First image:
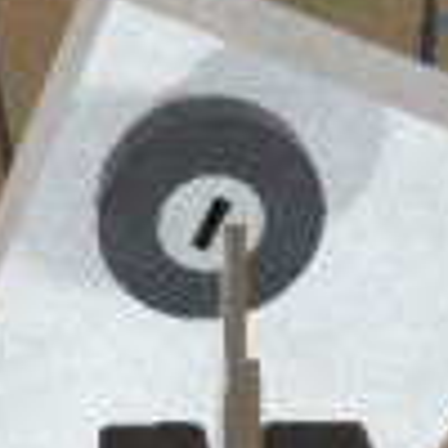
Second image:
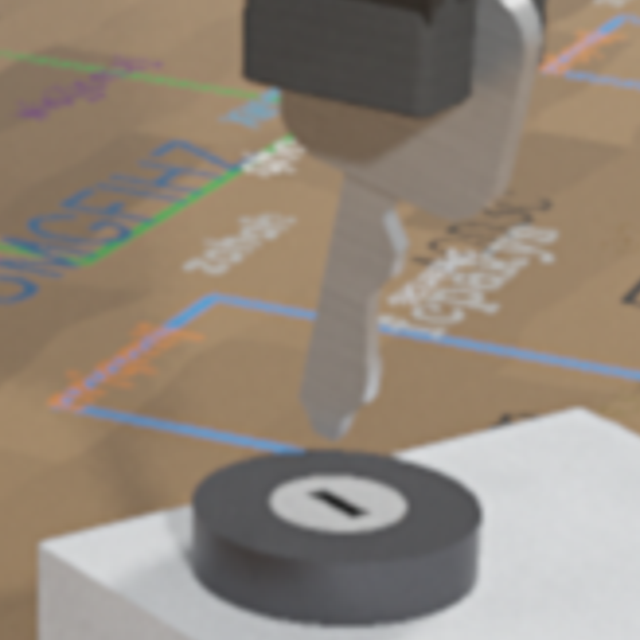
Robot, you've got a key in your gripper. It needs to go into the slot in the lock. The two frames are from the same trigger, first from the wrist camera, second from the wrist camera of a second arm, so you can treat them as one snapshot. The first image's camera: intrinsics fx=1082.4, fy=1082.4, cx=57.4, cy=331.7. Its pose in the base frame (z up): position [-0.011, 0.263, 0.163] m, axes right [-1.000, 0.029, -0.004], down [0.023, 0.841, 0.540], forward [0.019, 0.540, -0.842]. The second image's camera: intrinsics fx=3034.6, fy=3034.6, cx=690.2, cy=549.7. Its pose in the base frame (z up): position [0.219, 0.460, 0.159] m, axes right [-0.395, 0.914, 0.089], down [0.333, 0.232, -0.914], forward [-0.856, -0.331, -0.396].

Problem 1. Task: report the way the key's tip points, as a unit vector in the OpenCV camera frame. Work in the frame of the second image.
[-0.24, 0.79, 0.56]
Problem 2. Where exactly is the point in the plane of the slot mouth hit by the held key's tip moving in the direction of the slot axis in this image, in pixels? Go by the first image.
(226, 207)
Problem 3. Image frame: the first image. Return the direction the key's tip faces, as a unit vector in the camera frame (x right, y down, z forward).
[0.12, -0.71, 0.69]
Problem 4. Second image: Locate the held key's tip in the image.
(330, 433)
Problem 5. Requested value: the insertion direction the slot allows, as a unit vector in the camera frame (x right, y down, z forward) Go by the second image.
[-0.09, 0.91, 0.40]
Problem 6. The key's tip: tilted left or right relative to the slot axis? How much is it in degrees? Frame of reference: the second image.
Left, 8°
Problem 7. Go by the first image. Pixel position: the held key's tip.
(233, 231)
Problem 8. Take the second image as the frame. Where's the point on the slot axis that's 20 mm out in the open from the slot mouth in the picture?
(347, 314)
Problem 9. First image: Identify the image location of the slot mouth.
(210, 224)
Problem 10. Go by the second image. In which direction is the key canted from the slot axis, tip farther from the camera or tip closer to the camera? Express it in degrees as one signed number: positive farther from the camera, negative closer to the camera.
12
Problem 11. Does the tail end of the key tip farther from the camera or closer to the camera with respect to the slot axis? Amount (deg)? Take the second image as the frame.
Closer, 12°
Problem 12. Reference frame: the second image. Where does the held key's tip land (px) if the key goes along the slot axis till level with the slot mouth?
(327, 492)
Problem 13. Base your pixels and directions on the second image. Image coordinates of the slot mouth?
(338, 503)
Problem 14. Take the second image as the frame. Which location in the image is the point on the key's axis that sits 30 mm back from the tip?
(385, 173)
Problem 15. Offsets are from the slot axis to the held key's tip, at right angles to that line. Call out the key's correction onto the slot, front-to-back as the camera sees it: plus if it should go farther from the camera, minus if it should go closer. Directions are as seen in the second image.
-2.7 mm
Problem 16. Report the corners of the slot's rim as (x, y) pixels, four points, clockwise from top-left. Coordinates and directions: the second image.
(304, 493), (325, 488), (372, 514), (352, 519)
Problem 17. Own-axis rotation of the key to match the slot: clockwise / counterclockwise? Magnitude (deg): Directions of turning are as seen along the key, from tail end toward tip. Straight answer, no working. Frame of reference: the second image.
Clockwise, 22°
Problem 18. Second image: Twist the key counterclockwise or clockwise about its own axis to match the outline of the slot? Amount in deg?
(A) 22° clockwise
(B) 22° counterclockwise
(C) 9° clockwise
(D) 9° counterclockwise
A
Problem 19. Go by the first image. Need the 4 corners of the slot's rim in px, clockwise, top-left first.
(215, 195), (233, 201), (206, 252), (188, 246)
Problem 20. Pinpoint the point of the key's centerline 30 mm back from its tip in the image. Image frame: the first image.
(232, 421)
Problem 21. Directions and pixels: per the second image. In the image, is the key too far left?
Yes
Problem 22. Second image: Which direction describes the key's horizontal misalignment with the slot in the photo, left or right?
Left
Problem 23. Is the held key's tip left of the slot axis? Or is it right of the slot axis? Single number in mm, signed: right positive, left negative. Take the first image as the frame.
2.4
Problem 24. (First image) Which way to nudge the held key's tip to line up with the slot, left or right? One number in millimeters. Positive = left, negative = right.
2.4
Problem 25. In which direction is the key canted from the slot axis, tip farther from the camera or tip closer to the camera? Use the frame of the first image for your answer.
Closer
